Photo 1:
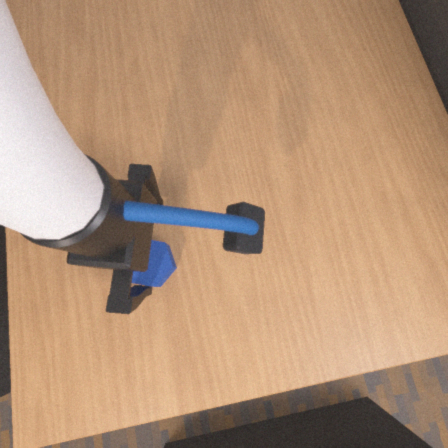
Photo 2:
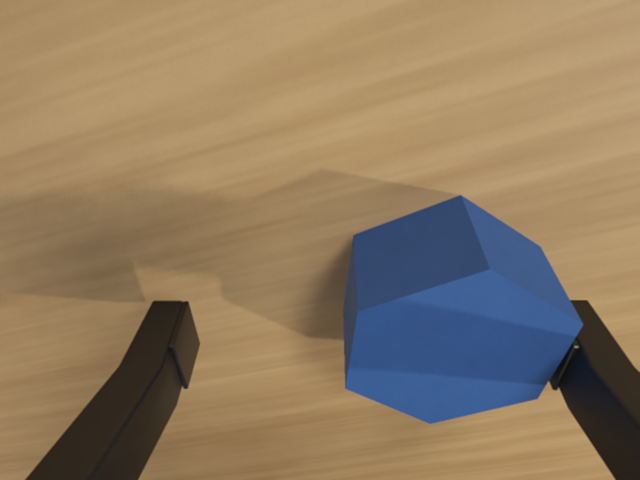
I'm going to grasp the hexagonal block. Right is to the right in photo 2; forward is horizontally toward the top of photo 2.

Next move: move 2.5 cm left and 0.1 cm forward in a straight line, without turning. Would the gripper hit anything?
Yes
